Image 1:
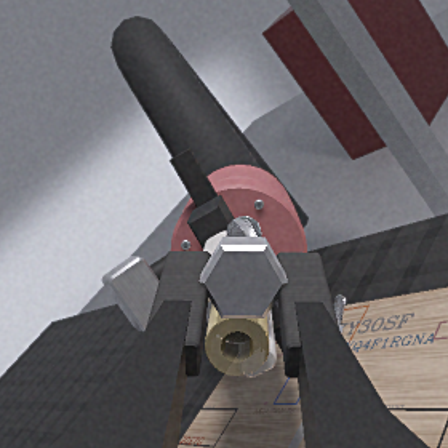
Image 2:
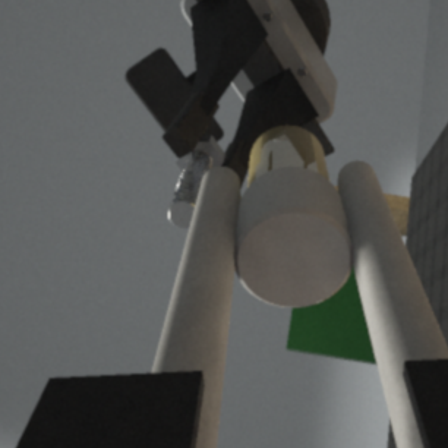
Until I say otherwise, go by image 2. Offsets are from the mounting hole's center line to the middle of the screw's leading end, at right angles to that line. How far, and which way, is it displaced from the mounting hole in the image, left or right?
27.1 mm left
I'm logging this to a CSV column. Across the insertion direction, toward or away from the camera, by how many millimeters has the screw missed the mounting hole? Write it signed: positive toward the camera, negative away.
-26.8
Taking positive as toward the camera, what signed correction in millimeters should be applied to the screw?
+26.8 mm
